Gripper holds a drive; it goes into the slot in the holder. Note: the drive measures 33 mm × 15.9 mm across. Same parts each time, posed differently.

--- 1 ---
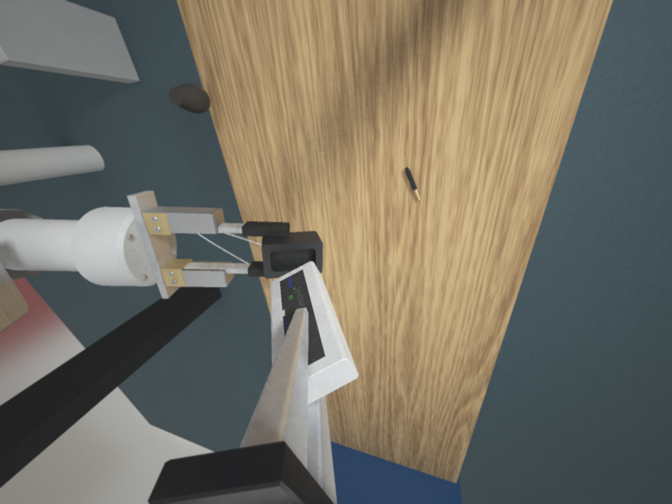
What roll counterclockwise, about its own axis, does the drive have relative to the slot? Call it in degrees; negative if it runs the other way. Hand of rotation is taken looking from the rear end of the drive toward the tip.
27
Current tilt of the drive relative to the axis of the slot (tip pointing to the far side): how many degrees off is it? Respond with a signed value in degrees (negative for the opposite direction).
-2
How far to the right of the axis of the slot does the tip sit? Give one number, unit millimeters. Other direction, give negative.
-1.1
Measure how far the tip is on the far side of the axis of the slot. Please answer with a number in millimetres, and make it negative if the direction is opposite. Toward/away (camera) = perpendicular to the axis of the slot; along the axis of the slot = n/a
1.8

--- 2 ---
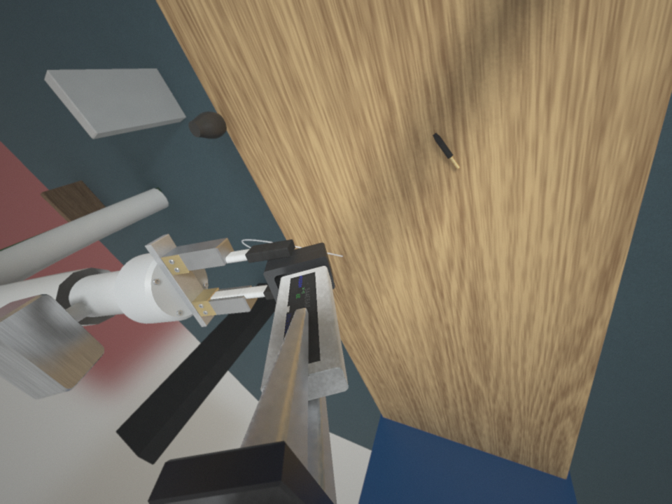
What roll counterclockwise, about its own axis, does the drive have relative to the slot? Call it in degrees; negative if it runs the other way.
0
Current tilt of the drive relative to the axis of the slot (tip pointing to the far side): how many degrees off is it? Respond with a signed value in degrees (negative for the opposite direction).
0
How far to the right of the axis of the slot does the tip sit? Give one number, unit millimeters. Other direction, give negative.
4.2
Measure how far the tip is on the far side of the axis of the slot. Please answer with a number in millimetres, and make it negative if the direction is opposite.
-4.5

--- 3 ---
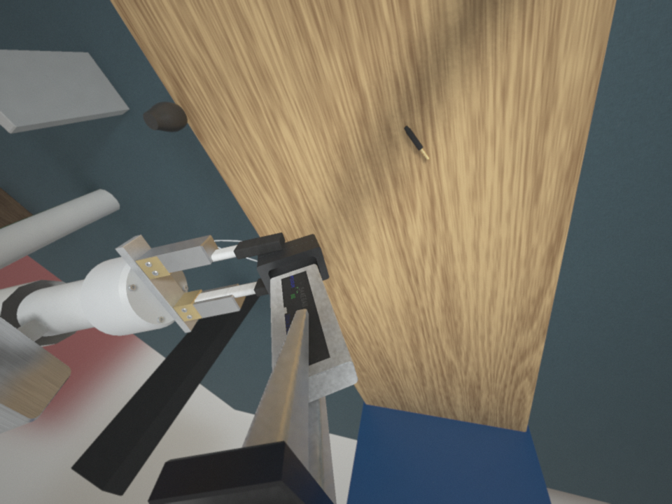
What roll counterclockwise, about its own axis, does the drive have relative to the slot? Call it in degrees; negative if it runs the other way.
0
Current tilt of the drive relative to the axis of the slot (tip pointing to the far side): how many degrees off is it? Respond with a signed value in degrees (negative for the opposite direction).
0
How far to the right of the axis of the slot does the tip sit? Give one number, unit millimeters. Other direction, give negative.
0.0
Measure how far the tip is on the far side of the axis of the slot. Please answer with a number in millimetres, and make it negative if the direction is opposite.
0.0

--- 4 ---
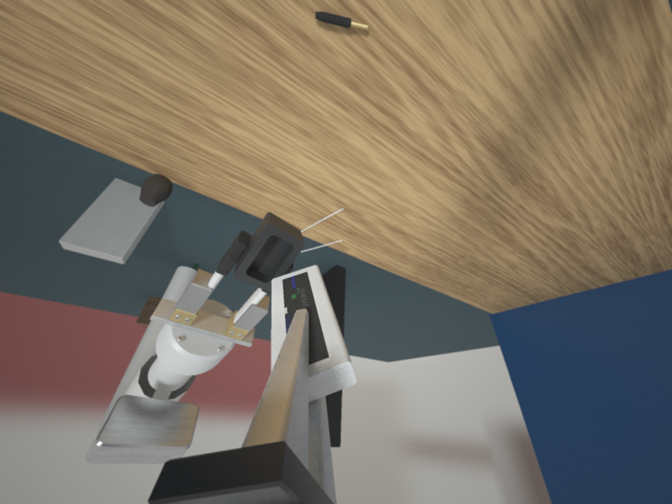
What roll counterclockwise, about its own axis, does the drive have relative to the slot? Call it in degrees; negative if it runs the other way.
-39
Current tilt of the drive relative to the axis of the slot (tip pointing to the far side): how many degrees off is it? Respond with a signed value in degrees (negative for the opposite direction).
1
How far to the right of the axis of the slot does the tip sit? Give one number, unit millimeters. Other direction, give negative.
16.9
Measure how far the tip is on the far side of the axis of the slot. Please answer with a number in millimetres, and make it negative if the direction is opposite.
13.8

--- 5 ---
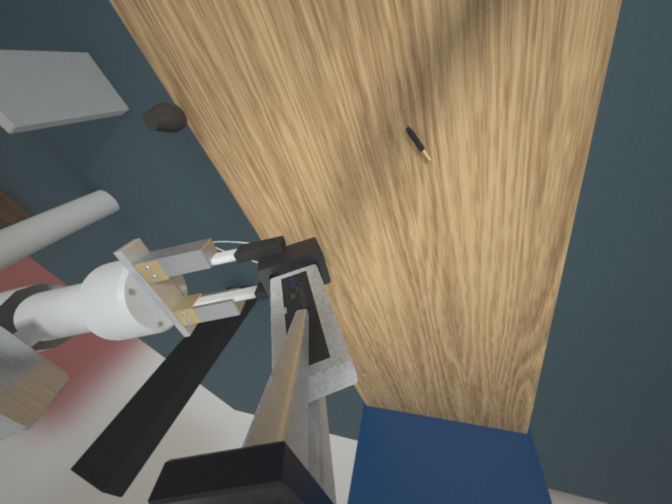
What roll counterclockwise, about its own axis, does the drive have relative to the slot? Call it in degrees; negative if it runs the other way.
0
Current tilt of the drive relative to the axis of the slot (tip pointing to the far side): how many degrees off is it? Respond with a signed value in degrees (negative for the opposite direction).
0
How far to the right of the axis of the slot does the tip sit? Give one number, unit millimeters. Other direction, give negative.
-0.2
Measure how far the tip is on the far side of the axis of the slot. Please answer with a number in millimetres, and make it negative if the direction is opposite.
-1.0

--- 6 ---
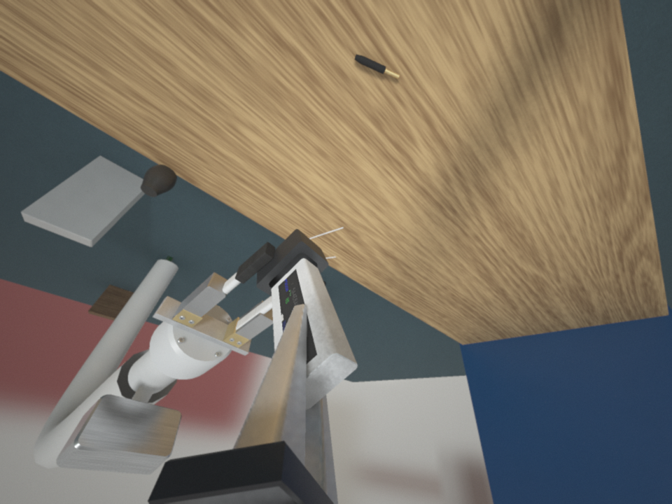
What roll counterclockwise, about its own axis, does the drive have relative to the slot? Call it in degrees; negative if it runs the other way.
0
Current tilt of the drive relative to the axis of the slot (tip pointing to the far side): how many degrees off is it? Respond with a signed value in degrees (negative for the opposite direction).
0
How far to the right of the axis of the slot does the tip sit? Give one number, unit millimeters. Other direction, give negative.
0.4
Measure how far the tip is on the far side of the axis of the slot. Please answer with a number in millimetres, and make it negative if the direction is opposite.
-0.4

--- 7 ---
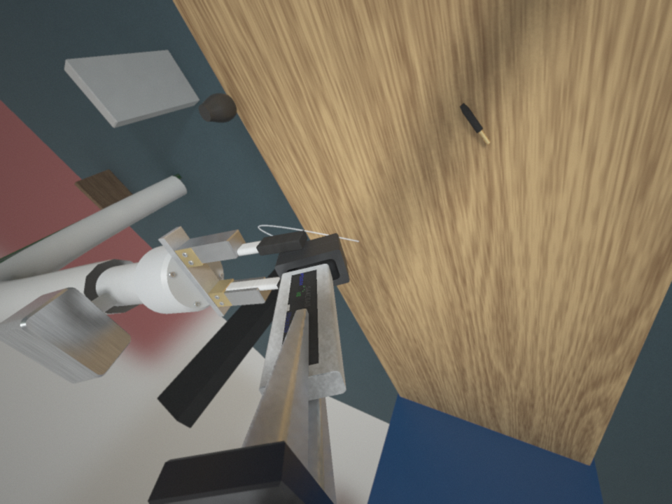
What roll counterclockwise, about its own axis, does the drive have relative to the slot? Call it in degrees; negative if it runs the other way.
-3
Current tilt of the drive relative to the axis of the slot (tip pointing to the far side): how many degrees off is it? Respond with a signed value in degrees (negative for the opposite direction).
2
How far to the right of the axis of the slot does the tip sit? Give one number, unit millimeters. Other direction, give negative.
-3.8
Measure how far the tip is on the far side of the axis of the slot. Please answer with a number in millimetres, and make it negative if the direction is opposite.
2.0

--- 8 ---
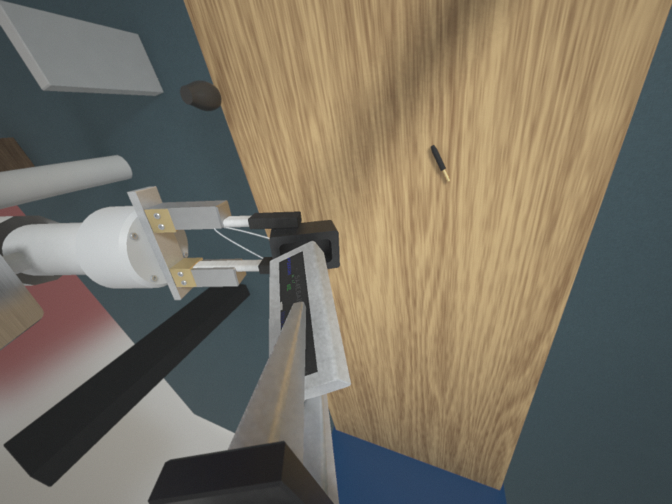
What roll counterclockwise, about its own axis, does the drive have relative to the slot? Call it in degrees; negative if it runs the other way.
27
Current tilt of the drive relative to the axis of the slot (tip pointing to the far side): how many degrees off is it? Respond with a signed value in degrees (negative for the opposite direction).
-21
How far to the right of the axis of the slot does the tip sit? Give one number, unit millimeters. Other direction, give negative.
-6.6
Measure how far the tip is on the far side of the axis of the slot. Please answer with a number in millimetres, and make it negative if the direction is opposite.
-2.4
